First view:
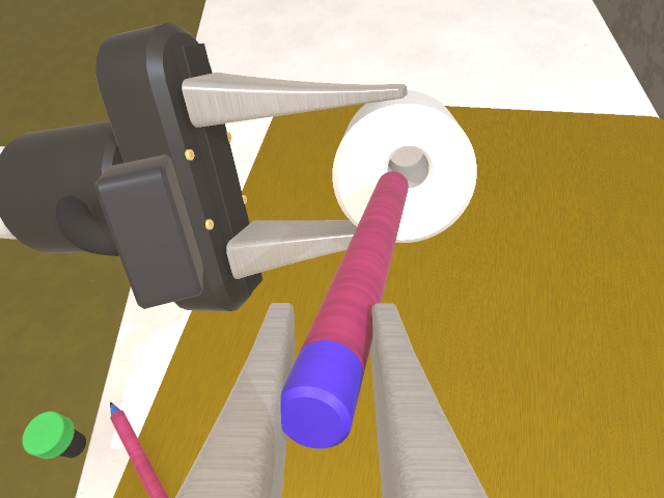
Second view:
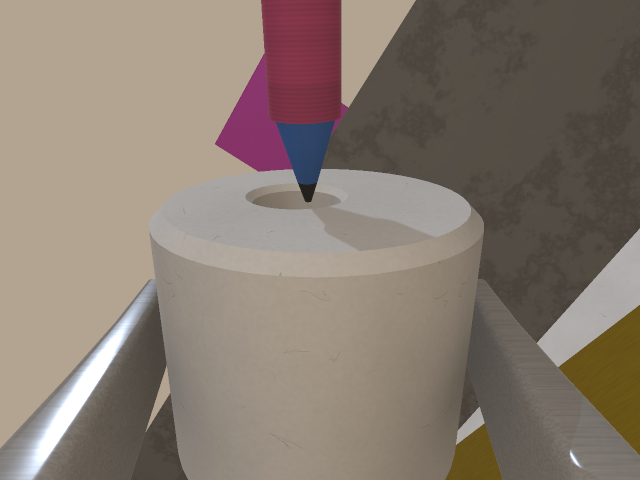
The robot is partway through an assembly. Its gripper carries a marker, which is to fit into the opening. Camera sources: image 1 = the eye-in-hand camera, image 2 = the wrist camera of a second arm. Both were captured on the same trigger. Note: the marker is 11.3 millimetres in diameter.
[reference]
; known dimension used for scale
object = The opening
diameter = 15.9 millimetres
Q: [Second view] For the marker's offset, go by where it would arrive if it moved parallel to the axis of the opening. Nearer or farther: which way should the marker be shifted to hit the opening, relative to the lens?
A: Farther
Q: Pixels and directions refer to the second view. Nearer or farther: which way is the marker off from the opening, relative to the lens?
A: Nearer
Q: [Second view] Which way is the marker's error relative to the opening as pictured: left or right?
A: Right
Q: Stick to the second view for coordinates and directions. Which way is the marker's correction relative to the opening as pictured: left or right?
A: Left
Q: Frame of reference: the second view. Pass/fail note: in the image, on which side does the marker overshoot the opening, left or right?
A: Right
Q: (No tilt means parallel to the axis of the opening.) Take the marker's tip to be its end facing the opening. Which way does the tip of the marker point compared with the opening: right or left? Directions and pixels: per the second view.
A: Right
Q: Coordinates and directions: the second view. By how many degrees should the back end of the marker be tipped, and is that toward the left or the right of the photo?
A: 1.6°, toward the right.
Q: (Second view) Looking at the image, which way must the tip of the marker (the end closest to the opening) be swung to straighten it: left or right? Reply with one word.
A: left
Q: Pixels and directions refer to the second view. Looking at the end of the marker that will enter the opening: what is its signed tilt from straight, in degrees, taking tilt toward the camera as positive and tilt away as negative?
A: -5.5°
